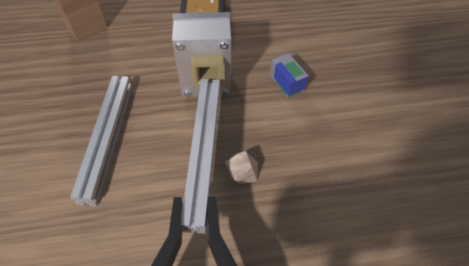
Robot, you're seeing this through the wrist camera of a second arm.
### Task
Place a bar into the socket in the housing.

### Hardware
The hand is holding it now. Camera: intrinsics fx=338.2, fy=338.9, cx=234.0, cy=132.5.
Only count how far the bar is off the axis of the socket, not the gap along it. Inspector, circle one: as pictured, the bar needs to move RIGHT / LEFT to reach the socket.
Left

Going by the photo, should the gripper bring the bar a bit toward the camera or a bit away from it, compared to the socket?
A bit toward the camera, 4.7 mm.

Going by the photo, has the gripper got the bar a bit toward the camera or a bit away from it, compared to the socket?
A bit away from the camera, 4.7 mm.

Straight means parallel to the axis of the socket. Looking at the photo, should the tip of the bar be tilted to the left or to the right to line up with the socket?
To the left.
